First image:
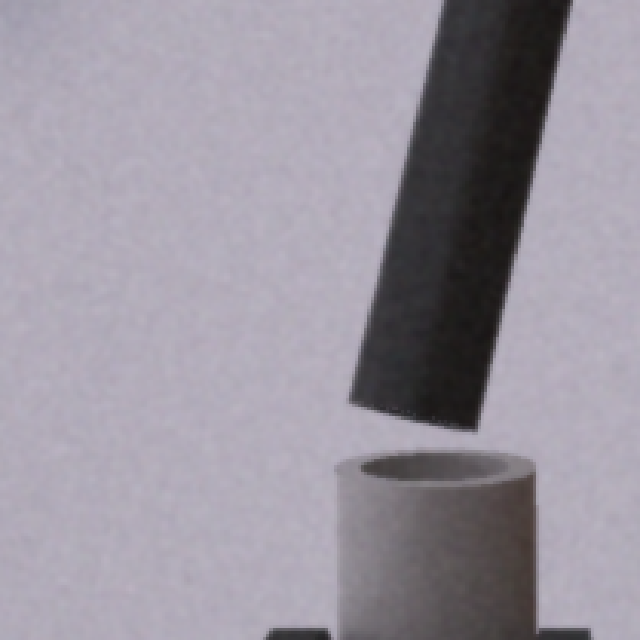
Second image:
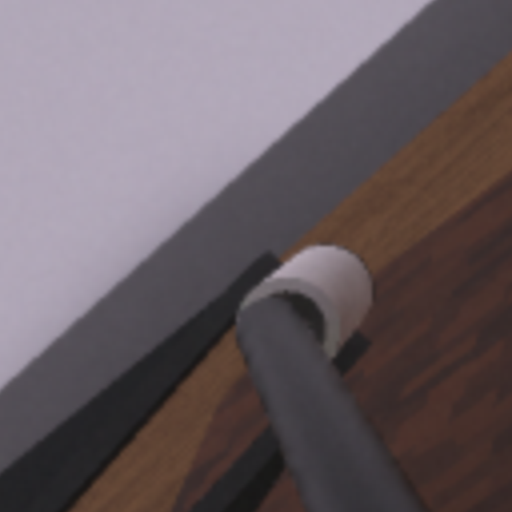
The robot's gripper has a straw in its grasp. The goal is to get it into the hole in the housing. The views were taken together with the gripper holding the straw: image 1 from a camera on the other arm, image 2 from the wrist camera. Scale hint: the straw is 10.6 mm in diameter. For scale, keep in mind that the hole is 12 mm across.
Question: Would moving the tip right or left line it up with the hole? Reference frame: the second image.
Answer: right
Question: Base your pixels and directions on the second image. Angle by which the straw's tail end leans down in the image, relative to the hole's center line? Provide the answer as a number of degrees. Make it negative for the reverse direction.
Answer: -1
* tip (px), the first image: (412, 417)
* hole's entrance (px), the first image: (435, 466)
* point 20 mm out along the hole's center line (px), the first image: (431, 216)
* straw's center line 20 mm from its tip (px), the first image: (467, 178)
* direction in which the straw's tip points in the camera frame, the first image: [-0.22, 0.96, -0.15]
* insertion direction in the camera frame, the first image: [0.01, 1.00, 0.05]
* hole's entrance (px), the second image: (288, 328)
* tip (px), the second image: (270, 331)
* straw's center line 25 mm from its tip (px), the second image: (288, 365)
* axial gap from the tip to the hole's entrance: 4.1 mm
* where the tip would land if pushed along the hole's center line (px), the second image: (276, 325)
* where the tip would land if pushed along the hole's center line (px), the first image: (412, 468)
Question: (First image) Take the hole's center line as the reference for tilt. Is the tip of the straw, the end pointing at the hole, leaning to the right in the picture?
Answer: No
